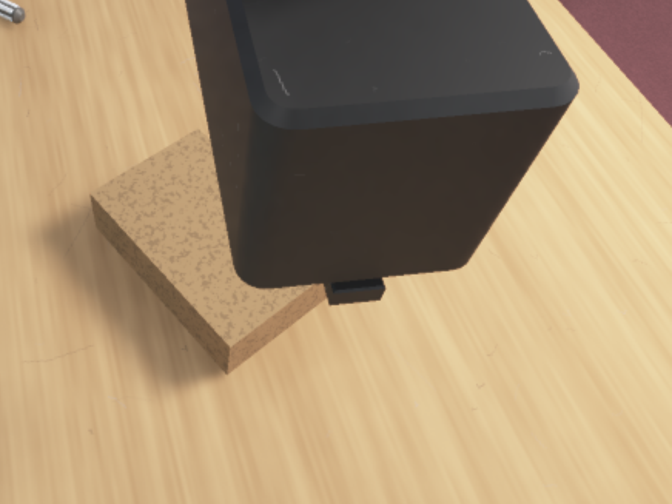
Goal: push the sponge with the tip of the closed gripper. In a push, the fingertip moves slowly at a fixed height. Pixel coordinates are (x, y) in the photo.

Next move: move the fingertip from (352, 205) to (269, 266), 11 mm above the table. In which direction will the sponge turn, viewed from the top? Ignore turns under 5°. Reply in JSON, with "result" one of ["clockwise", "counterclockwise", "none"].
{"result": "clockwise"}
